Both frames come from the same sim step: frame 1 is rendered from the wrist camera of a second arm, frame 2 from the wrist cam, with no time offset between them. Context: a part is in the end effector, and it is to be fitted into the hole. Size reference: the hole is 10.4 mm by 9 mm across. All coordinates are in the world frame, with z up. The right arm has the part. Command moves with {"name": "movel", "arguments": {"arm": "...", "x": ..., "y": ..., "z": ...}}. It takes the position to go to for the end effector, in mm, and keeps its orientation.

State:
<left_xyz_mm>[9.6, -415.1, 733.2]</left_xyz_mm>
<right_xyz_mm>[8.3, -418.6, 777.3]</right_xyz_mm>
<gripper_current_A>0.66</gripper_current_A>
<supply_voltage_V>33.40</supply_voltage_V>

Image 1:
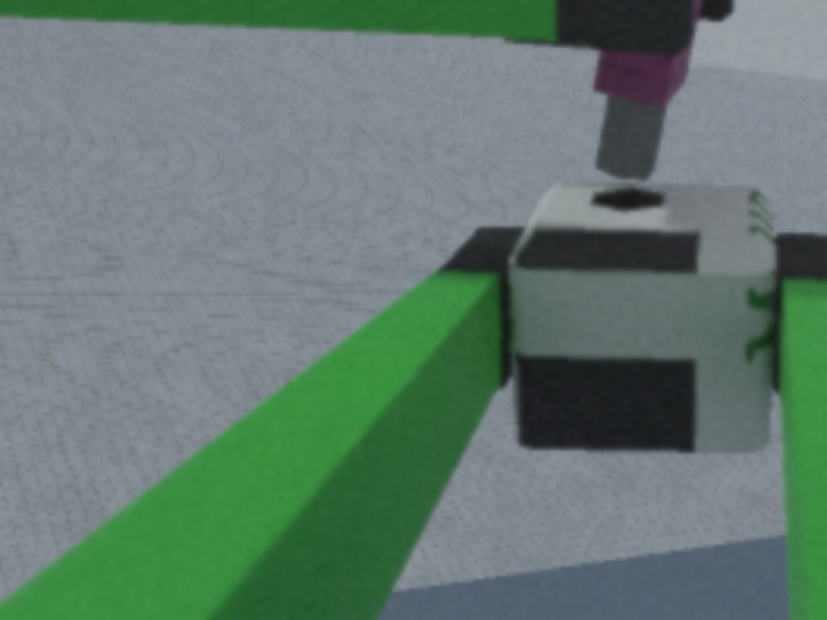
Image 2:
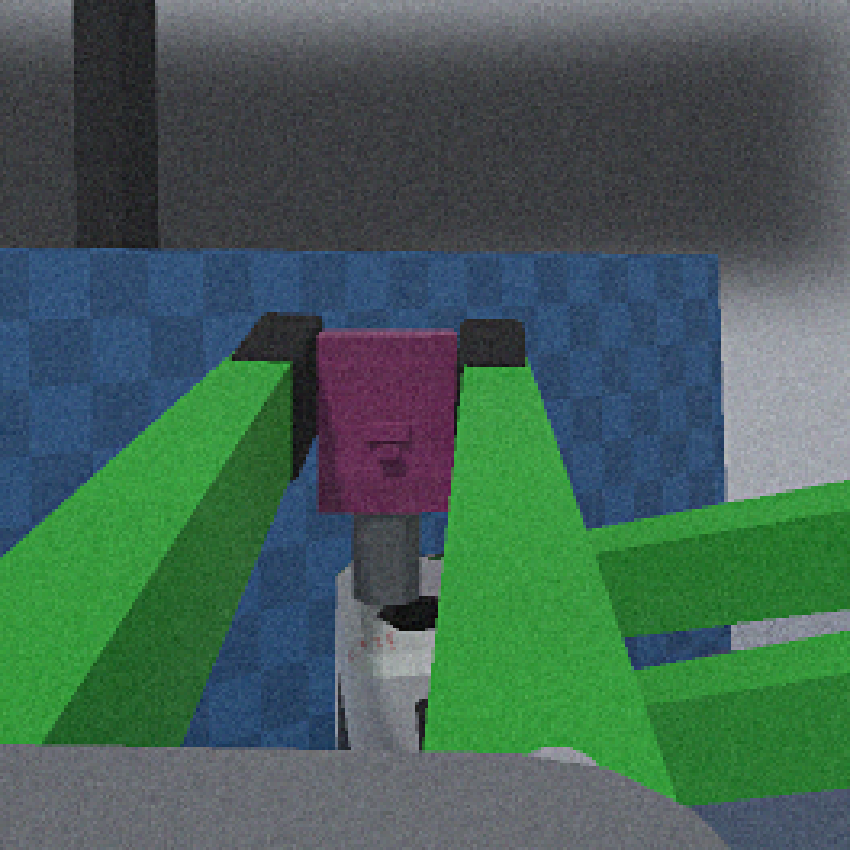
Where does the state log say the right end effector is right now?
[8.3, -418.6, 777.3]
